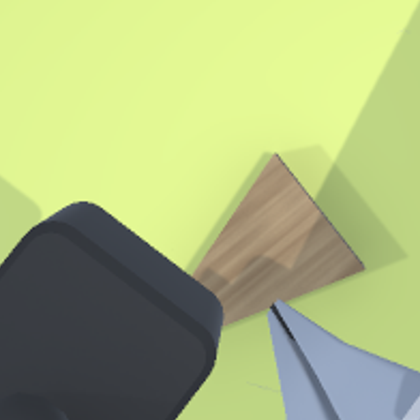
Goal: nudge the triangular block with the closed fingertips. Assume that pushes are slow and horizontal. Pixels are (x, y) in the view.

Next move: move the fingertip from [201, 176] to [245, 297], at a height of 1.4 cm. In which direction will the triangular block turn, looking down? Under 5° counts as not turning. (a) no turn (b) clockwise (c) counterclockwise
c

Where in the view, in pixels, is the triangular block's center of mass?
[259, 258]

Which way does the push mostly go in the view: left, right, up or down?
down
